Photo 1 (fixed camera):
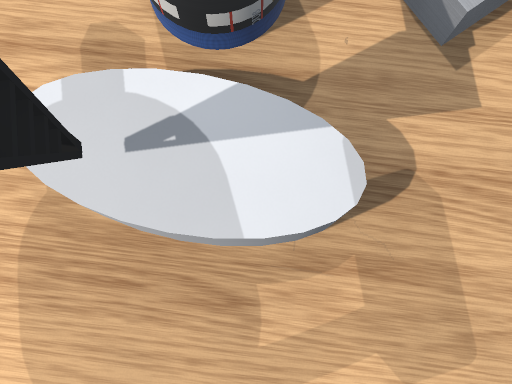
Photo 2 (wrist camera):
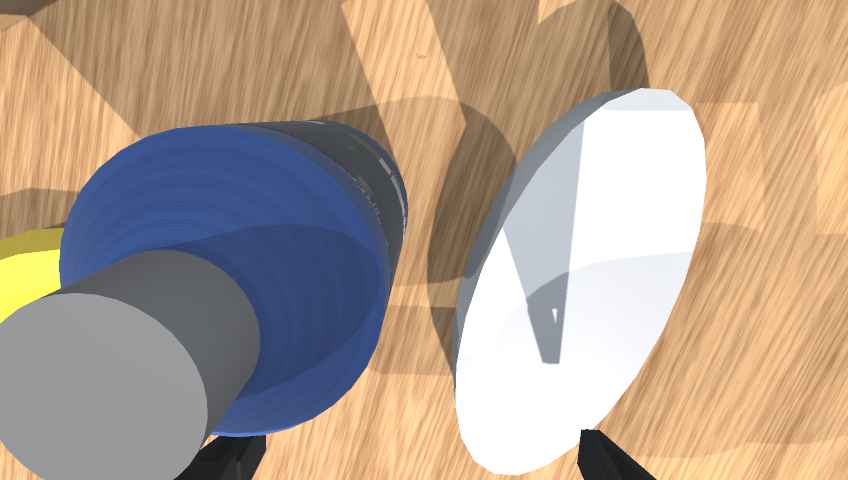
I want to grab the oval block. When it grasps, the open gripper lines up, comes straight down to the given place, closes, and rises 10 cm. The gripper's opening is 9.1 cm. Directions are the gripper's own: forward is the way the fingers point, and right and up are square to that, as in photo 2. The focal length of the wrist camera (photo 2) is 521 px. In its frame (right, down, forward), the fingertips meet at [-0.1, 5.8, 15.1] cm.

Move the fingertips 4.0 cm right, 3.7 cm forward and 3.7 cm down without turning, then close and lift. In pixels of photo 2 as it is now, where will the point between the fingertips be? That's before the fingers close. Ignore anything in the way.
[526, 471]

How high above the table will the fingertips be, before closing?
1.9 cm

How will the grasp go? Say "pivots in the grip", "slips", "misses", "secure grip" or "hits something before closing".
misses

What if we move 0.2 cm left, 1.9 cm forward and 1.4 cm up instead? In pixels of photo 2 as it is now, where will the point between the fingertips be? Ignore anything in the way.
[418, 365]

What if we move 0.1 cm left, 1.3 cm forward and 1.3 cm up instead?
[420, 376]

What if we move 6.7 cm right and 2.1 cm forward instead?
[626, 409]

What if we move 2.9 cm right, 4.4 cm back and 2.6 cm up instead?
[567, 466]
